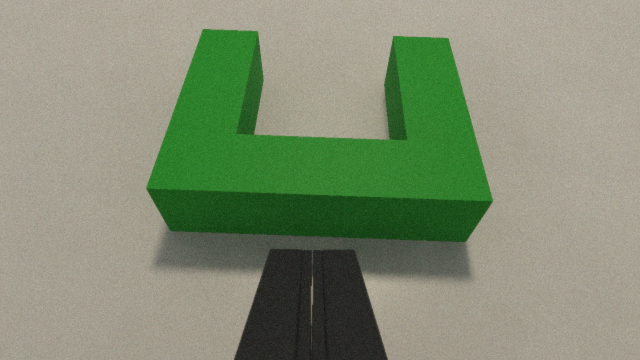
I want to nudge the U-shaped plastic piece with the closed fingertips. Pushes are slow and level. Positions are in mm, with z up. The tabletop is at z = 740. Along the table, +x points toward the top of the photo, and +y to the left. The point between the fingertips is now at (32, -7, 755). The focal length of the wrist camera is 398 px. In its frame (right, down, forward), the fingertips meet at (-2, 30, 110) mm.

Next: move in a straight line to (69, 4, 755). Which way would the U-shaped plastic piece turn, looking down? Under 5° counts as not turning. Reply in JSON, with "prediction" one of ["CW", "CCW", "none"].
{"prediction": "CW"}

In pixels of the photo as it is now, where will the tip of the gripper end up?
(278, 179)

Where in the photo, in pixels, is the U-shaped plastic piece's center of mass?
(321, 140)

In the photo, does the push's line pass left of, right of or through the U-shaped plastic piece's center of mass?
Left of it
